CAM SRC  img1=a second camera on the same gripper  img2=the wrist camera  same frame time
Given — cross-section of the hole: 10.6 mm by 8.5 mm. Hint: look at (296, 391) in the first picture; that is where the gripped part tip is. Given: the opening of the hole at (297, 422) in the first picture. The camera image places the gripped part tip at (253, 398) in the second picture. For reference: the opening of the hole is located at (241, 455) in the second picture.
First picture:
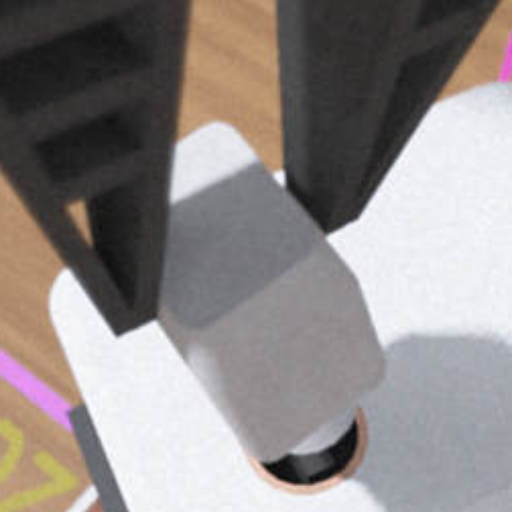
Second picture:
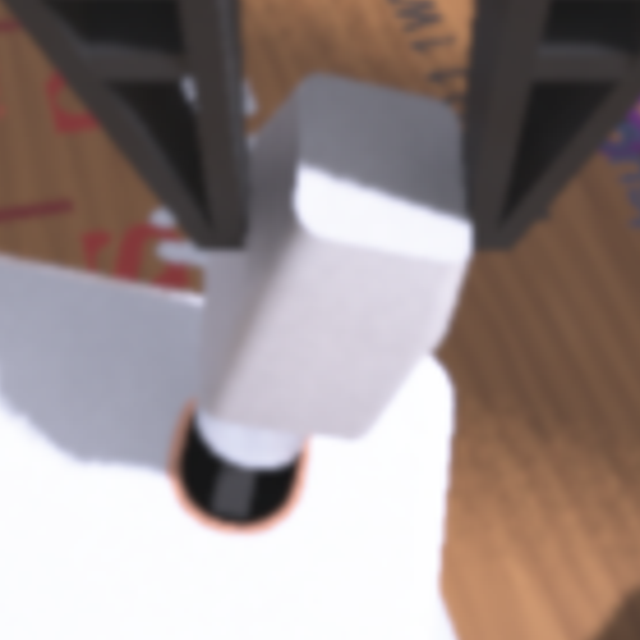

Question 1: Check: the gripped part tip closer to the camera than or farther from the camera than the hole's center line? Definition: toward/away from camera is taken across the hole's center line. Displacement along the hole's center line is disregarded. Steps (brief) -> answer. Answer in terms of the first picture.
The first picture: lower end at (296, 391), hole at (297, 422)
The second picture: lower end at (253, 398), hole at (241, 455)
Let g be the gap along the axis, d the offset away from the first picture's camera, and s the offset to the right in the first picture
s ≈ 0.2 mm
In the first picture it looks 2.2 mm out along the axis: 0.43 g + 0.9 d = 2.2
In the second picture it looks 3.7 mm out along the axis: 0.47 g - 0.84 d + 0.26 s = 3.7
Solving: g = 6.5 mm, d = -0.7 mm
So: closer
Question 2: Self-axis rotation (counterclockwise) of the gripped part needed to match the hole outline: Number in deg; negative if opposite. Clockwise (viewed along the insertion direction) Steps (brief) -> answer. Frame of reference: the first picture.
Across its lower end, its midline runs from (253, 422) to (338, 359)
Matched to the hole, that would run from (249, 416) to (342, 365)
So it's rolled about 8° counterclockwise
So: -8
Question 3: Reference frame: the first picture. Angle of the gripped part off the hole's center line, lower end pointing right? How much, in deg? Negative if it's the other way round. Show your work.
Lower end at (296, 391)
20 mm back along its center line: (230, 265)
If it were straight, that would be at (273, 238)
The difference has a component of 46.2 px left
At about 16.45 px/mm, that's 46.2 / 16.45 = 2.8 mm
Its back end leans asin(2.8 / 20) = 8° that way, so its lower end points right
So: 8
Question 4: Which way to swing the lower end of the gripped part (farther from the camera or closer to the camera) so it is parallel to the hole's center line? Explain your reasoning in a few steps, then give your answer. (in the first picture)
Lower end at (296, 391)
20 mm back along its center line: (230, 265)
If it were straight, that would be at (273, 238)
The difference has a component of 18.3 px closer to the camera
At about 13.75 px/mm, that's 18.3 / 13.75 = 1.3 mm
Its back end leans asin(1.3 / 20) = 4° that way, so its lower end points farther from the camera
So: closer
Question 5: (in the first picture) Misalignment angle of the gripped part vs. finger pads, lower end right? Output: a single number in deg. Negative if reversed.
18
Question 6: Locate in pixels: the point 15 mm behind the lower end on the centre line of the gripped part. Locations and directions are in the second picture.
(322, 273)
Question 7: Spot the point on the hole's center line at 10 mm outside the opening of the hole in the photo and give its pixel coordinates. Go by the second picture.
(258, 381)
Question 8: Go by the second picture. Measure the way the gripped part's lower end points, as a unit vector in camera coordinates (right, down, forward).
[-0.31, 0.66, 0.69]
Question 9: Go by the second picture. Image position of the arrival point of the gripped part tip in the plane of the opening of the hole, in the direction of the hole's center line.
(243, 446)
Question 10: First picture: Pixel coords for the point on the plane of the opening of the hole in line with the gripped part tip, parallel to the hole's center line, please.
(302, 429)
